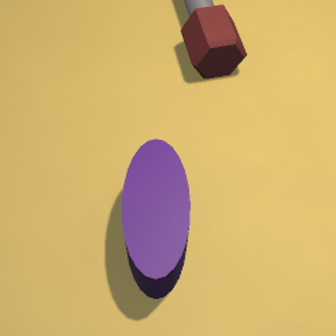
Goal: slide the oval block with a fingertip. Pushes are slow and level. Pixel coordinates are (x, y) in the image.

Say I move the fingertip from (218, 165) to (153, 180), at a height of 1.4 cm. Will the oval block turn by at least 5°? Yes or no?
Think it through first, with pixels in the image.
In the image, it goes mostly left.
The center of mass is at (156, 217). Projected to the push's height, it's at (156, 222).
The push's line passes above the center of mass.
Pushing left, above the center of mass, turns it counterclockwise.
Answer: Yes
